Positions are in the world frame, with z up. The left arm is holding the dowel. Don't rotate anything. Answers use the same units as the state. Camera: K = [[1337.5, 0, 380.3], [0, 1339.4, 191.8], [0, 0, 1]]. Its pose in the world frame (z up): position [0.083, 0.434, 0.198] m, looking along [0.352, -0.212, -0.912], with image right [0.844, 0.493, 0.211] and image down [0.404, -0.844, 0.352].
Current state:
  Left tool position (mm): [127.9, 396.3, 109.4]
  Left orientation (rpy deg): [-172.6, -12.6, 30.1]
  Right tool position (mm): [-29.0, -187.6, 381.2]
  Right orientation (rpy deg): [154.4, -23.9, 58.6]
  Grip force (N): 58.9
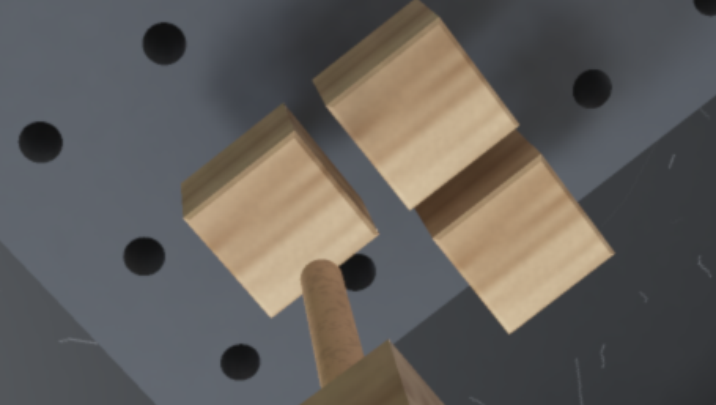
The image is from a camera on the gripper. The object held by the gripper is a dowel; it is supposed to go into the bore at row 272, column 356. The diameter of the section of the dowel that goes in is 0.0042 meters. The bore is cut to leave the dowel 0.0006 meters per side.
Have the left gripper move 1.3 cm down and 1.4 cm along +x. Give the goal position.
[141.9, 396.3, 96.4]
